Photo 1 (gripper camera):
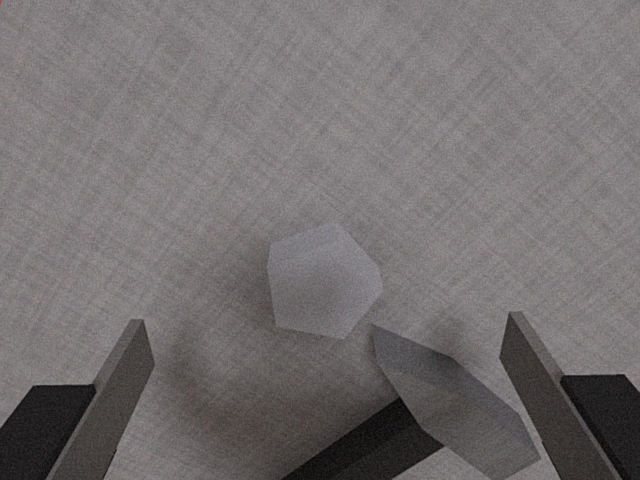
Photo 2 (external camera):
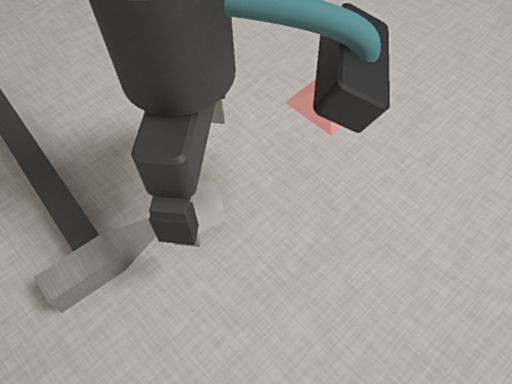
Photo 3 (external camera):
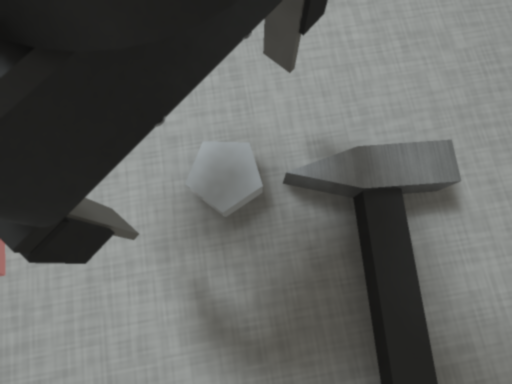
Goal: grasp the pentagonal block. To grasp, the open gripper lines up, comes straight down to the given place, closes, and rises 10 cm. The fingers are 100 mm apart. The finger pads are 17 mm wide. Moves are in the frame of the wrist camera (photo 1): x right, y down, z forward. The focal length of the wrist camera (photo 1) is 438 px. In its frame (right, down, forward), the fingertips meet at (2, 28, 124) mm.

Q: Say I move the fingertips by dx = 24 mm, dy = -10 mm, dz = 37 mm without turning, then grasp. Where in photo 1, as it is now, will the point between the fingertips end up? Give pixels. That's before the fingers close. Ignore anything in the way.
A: (389, 288)

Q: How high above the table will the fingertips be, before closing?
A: 13 mm

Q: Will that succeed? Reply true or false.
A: true

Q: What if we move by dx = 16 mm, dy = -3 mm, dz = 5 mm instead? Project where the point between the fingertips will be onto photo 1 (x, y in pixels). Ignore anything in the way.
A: (378, 323)

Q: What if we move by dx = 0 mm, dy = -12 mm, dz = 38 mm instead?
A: (324, 282)
